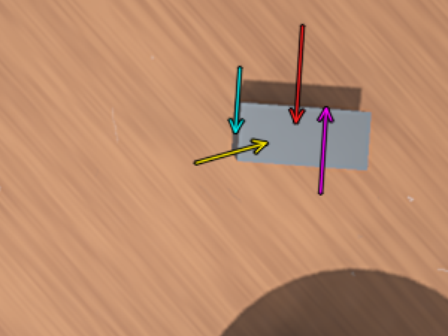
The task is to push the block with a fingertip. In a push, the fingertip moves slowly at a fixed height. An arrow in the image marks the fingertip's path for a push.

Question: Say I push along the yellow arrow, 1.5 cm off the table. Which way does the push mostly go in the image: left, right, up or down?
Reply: right

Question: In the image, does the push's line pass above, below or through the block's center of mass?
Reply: Through it

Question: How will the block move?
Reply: It slides along with almost no turn.
